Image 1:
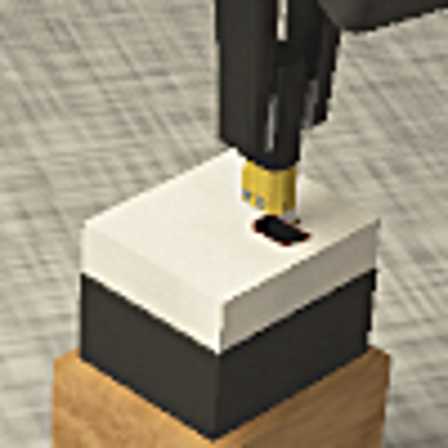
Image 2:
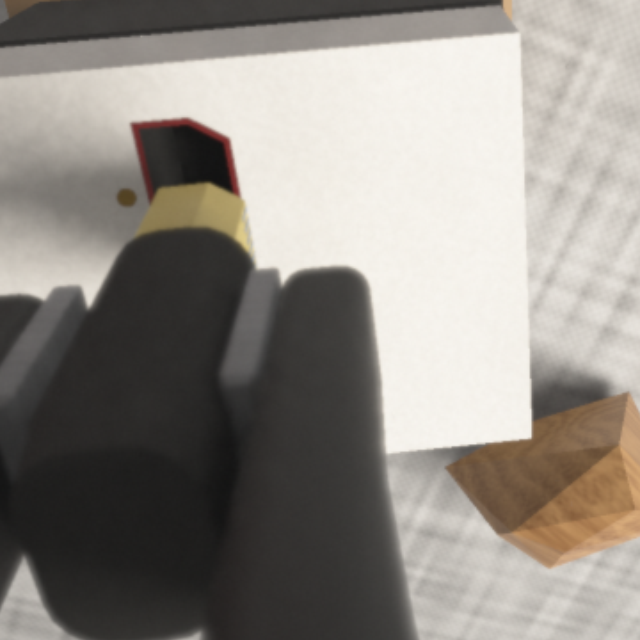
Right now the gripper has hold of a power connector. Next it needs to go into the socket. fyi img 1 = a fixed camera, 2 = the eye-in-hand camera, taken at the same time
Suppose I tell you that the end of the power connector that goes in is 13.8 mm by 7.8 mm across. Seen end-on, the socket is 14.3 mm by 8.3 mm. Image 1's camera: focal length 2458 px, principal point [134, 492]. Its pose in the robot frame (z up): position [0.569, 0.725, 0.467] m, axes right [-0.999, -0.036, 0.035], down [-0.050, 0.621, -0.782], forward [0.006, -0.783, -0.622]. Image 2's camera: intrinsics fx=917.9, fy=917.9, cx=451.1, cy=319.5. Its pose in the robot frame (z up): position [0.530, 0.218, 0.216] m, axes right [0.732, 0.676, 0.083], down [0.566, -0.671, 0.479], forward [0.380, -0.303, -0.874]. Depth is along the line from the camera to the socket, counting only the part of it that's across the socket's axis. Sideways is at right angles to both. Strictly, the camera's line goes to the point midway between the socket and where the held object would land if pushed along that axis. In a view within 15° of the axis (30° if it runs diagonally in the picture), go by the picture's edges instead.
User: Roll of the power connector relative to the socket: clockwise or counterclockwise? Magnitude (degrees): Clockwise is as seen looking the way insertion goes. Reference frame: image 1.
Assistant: 0.1° counterclockwise
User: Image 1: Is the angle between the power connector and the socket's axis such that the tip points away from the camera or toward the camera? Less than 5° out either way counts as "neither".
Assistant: neither
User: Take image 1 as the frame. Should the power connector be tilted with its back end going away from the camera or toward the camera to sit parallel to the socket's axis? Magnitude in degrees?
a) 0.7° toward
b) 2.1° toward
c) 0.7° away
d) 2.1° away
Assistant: d
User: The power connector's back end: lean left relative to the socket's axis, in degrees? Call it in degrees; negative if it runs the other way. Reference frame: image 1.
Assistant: 0.1
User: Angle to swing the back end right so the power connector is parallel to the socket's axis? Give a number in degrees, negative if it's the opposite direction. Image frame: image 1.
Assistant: 0.1
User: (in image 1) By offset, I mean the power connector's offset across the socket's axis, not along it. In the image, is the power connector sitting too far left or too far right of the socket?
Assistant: Left
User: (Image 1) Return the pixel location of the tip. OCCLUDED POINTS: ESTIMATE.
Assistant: [264, 202]
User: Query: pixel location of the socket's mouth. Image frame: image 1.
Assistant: [278, 231]
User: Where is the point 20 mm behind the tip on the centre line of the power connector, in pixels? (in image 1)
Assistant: [269, 136]
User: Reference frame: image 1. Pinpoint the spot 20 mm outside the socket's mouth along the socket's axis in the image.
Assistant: [284, 164]
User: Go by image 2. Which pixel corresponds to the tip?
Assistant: [214, 249]
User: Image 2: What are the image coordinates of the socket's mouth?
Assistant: [193, 190]
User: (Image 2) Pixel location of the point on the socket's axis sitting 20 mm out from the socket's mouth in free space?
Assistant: [155, 273]
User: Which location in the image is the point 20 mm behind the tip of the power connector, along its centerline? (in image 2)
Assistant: [185, 346]
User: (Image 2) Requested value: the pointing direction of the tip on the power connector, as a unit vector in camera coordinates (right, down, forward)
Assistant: [-0.11, -0.46, 0.88]
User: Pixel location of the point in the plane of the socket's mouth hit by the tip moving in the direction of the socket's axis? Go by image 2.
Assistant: [225, 217]
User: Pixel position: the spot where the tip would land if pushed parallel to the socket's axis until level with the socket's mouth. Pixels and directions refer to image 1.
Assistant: [262, 229]
